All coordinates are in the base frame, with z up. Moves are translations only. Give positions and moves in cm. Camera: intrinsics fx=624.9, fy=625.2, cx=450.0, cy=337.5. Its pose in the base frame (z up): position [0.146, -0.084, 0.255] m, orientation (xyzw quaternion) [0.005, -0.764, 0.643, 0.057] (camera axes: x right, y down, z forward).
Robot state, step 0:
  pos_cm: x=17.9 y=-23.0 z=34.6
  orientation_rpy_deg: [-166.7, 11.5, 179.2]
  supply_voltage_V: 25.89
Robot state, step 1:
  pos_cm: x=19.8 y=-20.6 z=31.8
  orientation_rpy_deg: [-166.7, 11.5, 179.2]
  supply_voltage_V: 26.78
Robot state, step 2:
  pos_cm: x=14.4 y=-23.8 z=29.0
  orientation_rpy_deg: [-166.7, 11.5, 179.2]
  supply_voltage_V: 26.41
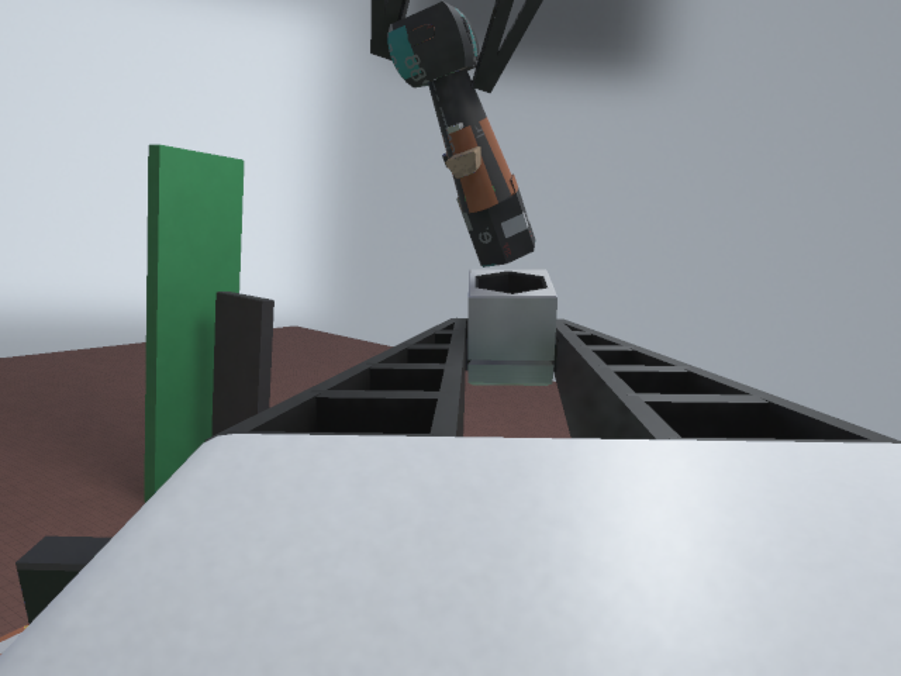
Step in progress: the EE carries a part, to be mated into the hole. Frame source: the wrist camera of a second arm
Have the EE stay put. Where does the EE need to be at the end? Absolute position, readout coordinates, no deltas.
x=14.4 y=-23.8 z=29.0
